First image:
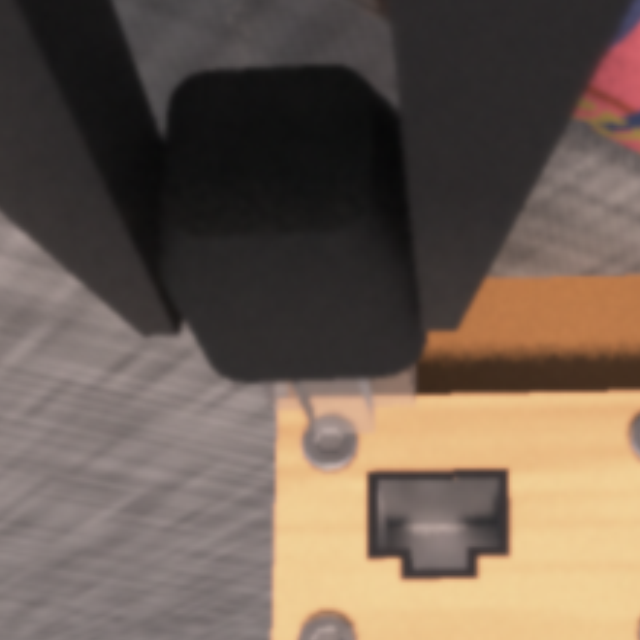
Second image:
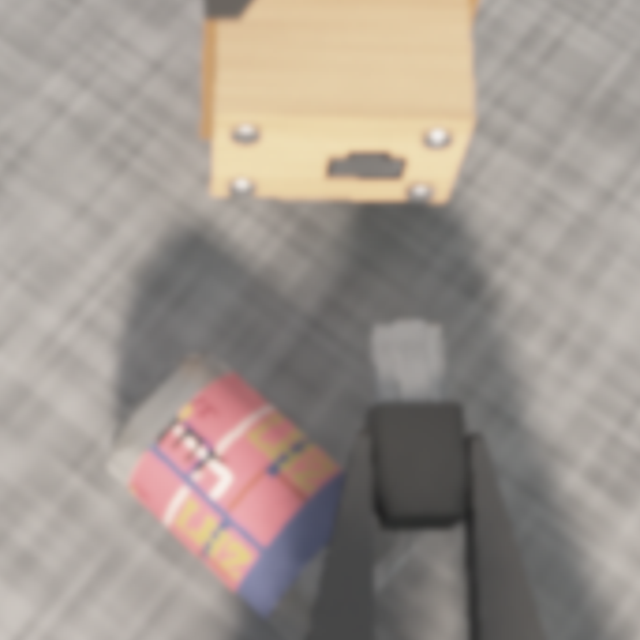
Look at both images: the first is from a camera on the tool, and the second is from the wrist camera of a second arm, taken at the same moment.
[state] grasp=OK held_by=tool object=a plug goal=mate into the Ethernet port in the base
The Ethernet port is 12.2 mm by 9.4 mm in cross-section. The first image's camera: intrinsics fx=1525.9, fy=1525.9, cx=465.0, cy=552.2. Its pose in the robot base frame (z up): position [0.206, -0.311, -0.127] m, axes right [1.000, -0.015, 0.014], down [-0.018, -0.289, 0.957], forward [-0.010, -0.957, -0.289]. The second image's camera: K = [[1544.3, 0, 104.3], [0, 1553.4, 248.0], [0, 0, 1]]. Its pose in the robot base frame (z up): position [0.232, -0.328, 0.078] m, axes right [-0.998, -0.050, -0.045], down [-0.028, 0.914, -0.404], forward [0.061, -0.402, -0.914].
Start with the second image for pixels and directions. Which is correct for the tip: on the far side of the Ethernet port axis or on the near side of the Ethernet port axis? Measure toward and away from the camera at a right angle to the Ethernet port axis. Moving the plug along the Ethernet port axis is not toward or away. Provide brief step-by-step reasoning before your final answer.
The second image: tip at [405, 331], Ethernet port at [365, 168]
The first image: tip at [345, 371], Ethernet port at [438, 513]
Let g be the gap along the axis, d the offset away from the second image's camera, and s the offset to the right in the second image
s ≈ 6.2 mm
In the second image it looks 28.6 mm out along the axis: 0.89 g + 0.45 d - 0.01 s = 28.6
In the first image it looks 12.3 mm out along the axis: 0.32 g + 0.95 d - 0.04 s = 12.3
Solving: g = 30.8 mm, d = 2.8 mm
So: far side
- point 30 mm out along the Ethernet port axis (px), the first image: [426, 397]
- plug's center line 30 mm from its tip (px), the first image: [279, 183]
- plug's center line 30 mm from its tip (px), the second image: [419, 499]
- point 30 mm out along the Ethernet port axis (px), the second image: [368, 322]
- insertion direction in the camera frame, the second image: [0.05, -0.91, 0.40]
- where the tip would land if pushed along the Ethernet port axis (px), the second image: [400, 174]
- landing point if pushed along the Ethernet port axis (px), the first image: [373, 493]
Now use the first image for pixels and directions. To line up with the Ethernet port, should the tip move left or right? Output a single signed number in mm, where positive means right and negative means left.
6.2
